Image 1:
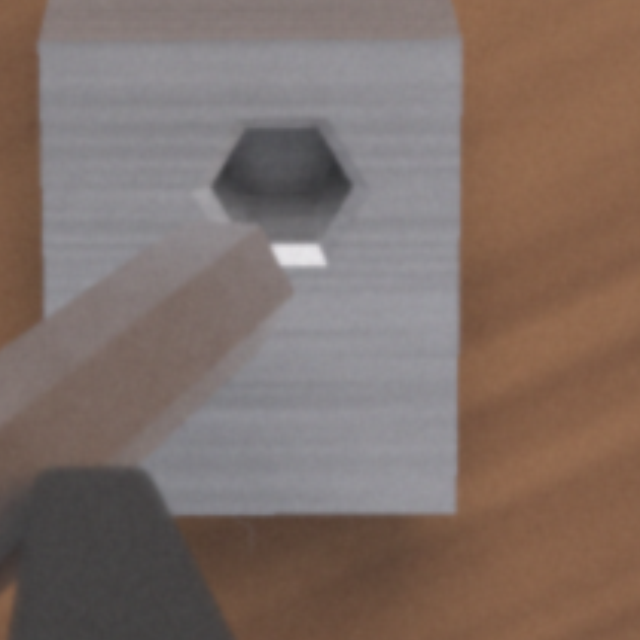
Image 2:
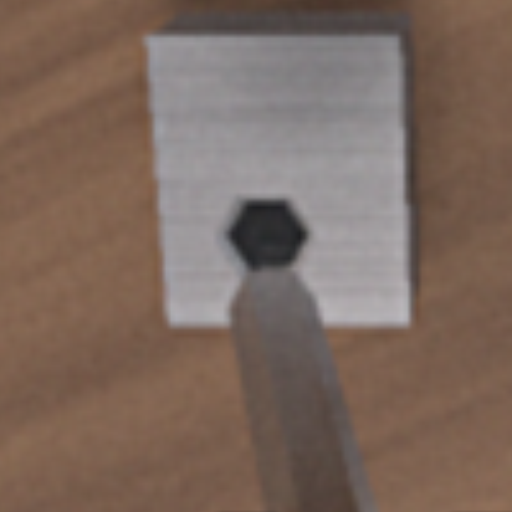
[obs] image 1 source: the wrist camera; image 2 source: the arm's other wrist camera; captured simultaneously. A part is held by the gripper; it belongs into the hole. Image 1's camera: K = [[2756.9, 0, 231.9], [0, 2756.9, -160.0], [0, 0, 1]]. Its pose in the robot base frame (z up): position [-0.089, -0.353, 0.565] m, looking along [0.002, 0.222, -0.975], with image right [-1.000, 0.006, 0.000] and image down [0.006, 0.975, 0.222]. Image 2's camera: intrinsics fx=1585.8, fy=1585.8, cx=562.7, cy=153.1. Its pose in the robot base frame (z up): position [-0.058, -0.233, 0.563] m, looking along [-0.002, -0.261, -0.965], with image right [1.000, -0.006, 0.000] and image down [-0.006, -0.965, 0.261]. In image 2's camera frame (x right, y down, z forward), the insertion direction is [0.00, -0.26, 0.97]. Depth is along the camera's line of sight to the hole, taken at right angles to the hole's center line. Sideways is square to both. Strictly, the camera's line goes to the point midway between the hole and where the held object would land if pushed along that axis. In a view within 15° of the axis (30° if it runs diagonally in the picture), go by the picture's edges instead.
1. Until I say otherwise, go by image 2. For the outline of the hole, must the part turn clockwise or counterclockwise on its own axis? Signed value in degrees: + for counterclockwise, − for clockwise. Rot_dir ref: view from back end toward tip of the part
0
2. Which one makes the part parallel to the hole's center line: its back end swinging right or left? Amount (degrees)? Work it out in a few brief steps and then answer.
Tip at [270, 300]
30 mm back along its center line: [309, 463]
If it were straight, that would be at [208, 424]
The difference has a component of 108.7 px right
At about 11.72 px/mm, that's 108.7 / 11.72 = 9.3 mm
Its back end leans asin(9.3 / 30) = 18° that way, so its tip points left
Answer: 18 degrees left
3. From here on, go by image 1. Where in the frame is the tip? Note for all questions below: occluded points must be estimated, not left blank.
[225, 284]
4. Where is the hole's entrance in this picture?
[282, 191]
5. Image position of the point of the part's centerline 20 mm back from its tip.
[121, 368]
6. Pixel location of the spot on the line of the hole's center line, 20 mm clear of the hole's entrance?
[288, 307]
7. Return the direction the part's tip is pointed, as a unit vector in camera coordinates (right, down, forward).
[0.27, -0.07, 0.96]
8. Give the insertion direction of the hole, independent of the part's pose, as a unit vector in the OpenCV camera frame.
[0.00, -0.22, 0.98]
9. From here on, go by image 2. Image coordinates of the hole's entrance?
[266, 238]
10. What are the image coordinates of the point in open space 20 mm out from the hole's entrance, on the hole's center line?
[230, 299]
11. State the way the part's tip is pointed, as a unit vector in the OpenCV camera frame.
[-0.27, -0.39, 0.88]
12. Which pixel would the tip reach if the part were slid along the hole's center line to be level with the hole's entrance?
[299, 244]
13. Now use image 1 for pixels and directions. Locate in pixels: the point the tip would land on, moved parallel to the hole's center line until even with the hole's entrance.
[226, 181]
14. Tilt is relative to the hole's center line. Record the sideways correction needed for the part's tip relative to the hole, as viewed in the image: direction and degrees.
Left, 16°
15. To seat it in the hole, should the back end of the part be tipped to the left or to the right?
right
